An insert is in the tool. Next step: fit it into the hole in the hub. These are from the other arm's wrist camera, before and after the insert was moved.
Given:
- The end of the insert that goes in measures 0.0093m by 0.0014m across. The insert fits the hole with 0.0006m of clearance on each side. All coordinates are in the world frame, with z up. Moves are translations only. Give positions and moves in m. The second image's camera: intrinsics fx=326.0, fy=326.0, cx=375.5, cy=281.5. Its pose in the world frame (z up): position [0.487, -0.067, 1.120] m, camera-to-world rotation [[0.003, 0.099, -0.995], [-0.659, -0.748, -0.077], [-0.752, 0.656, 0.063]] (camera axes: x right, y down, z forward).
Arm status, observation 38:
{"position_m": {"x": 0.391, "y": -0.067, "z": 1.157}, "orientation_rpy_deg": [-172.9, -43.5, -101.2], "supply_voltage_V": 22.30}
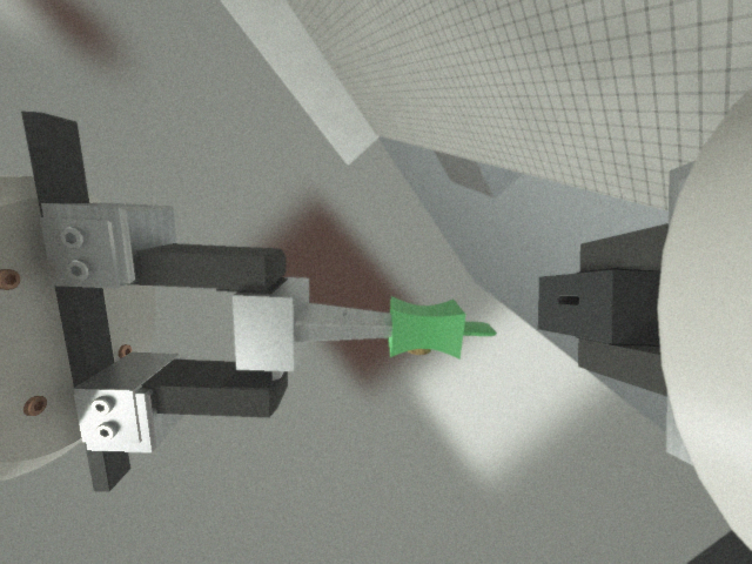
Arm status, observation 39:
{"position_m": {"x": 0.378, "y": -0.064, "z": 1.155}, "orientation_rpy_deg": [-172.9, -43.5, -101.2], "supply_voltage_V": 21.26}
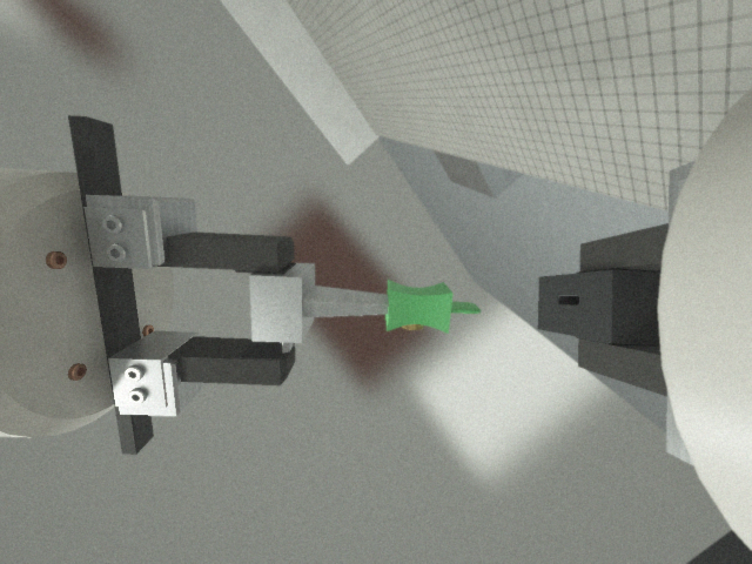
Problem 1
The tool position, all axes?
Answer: {"x": 0.378, "y": -0.064, "z": 1.155}
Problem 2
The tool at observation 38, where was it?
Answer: {"x": 0.391, "y": -0.067, "z": 1.157}
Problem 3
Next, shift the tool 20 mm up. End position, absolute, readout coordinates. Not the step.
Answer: {"x": 0.378, "y": -0.064, "z": 1.175}
